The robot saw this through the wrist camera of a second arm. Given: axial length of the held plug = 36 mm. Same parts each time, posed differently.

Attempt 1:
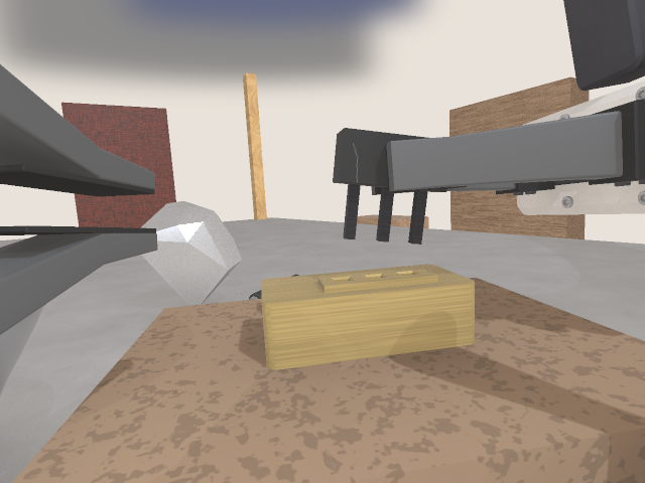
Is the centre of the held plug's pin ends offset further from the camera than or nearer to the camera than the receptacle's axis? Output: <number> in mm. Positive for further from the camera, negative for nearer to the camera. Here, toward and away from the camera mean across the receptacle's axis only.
1

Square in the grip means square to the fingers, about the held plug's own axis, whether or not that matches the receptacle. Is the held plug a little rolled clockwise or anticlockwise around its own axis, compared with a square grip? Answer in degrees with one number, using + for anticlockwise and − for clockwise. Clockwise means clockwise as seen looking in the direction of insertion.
-1

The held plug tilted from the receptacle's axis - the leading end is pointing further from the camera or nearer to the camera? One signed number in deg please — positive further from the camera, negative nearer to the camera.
-1

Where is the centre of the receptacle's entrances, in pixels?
x=375, y=276

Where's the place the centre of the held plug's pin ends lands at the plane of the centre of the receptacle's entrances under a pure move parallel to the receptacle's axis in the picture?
x=383, y=275

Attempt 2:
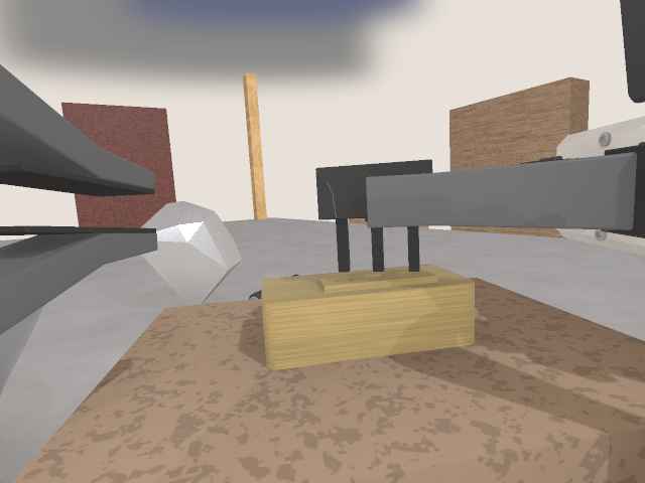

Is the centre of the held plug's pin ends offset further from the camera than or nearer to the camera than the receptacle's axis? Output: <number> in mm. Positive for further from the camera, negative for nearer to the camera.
-3

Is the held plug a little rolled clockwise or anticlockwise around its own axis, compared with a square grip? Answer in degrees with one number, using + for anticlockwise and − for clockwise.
-10

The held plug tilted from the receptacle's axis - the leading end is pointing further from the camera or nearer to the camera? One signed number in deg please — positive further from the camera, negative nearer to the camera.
0

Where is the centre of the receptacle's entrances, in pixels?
x=375, y=276

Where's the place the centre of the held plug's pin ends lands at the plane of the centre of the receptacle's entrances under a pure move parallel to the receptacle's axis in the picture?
x=378, y=278

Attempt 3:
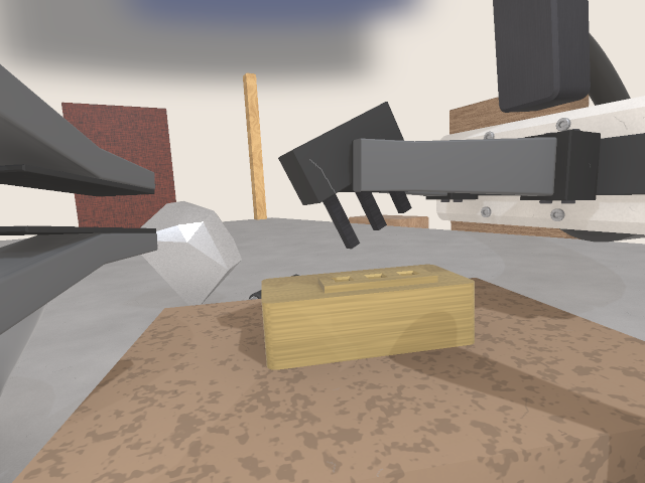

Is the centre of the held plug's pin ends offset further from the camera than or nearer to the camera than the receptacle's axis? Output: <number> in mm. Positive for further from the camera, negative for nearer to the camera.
-4

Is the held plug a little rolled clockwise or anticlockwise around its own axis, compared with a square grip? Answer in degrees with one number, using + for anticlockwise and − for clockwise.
1

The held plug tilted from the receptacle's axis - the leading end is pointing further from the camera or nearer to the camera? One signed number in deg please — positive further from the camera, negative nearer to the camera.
11

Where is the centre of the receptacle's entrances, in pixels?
x=375, y=276

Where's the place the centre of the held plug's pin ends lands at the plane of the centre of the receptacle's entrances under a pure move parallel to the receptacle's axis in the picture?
x=382, y=278

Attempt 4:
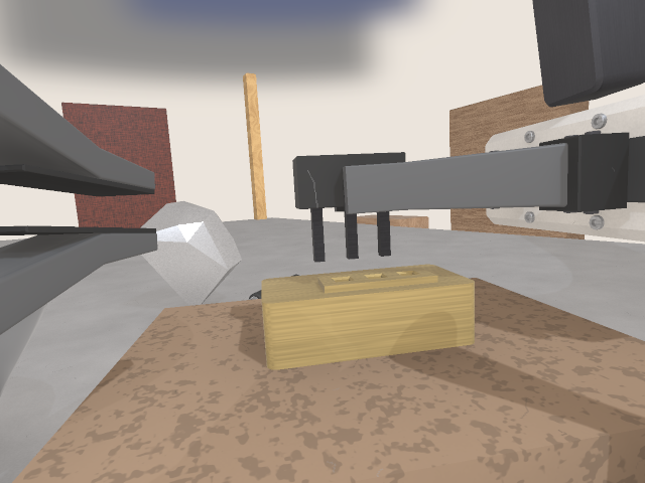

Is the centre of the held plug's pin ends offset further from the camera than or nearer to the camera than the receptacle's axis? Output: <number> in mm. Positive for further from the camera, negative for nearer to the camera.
1

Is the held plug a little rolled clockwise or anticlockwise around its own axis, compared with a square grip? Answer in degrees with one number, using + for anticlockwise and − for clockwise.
1

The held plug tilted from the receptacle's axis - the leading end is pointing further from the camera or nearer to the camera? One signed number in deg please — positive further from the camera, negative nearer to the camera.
0

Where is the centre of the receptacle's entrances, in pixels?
x=375, y=276

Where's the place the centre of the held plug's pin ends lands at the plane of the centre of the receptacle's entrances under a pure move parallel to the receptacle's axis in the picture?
x=353, y=276

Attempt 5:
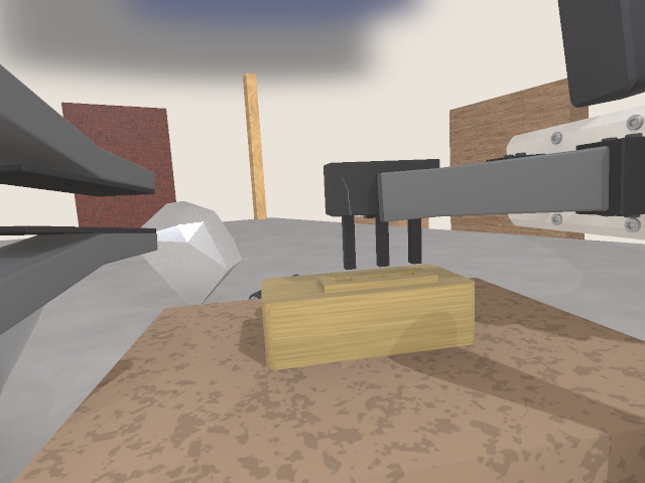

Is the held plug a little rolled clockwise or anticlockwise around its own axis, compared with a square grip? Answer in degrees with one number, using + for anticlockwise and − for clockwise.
0

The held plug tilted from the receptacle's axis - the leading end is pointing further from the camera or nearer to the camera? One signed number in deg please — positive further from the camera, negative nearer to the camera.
1

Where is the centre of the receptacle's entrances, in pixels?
x=375, y=276

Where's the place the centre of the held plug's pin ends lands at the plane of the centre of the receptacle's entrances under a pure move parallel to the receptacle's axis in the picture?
x=383, y=275

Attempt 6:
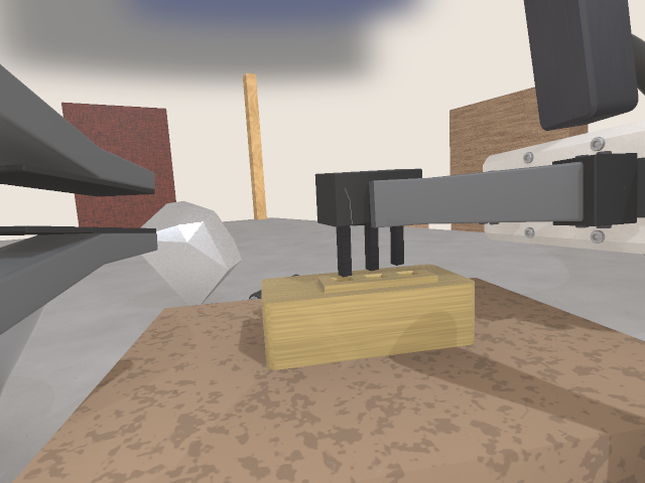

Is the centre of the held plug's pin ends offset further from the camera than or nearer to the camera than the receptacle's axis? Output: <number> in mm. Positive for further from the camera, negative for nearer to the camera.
6

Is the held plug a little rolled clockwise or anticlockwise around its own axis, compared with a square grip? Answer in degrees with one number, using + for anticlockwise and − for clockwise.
16

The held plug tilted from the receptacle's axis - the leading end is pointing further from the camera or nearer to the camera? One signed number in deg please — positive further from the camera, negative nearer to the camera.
4

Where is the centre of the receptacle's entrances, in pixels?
x=375, y=276

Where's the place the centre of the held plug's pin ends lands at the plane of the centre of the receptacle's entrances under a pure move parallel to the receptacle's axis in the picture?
x=372, y=272

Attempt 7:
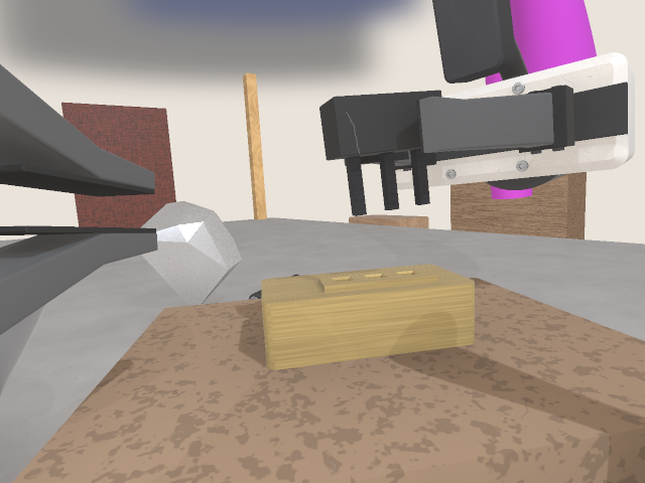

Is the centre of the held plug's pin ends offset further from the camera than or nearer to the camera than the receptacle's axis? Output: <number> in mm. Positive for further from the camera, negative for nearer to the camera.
-4

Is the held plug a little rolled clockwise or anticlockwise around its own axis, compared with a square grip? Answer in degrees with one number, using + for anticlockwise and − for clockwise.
-29

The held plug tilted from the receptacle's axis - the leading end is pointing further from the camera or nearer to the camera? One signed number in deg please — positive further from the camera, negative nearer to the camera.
2

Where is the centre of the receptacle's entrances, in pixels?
x=375, y=276

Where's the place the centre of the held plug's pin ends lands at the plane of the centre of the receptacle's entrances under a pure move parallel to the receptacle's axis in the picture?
x=394, y=278

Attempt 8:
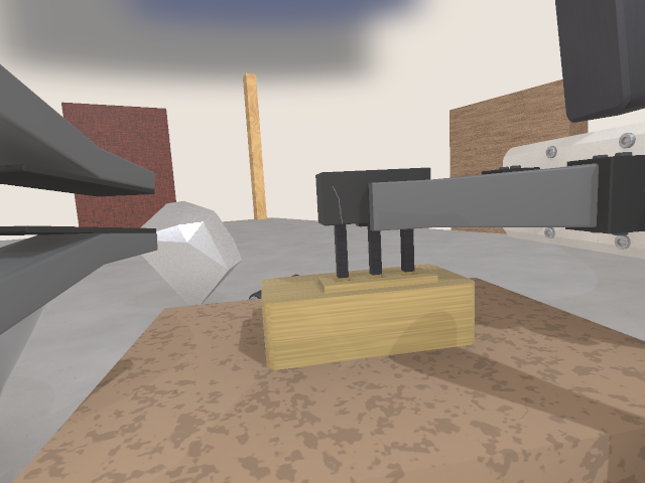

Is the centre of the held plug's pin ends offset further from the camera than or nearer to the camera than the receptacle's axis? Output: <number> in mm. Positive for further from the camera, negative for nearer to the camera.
0

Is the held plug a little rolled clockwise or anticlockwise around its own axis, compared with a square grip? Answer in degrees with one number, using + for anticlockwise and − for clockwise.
0

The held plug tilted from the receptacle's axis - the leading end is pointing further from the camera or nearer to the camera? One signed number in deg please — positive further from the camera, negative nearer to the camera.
0

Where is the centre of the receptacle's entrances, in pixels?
x=375, y=276

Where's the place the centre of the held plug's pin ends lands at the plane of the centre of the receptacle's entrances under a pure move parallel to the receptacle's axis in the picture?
x=375, y=276
